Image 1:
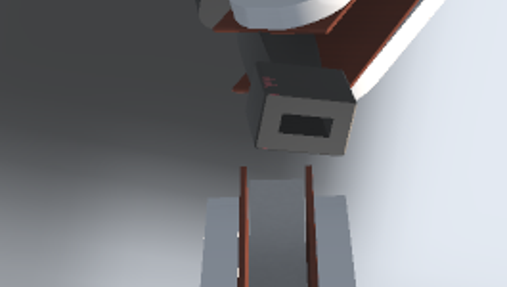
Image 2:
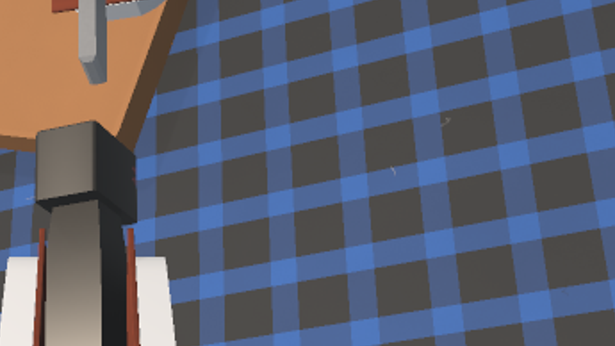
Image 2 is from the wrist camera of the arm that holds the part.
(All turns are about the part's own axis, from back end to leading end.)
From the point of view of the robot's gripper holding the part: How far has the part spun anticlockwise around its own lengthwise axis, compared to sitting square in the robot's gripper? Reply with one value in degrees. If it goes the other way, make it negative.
+26

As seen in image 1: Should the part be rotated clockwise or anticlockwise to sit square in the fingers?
anticlockwise

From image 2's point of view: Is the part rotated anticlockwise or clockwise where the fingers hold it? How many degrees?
anticlockwise, 26 deg

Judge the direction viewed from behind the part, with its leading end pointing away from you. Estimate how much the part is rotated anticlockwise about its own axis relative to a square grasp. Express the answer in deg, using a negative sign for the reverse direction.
+26
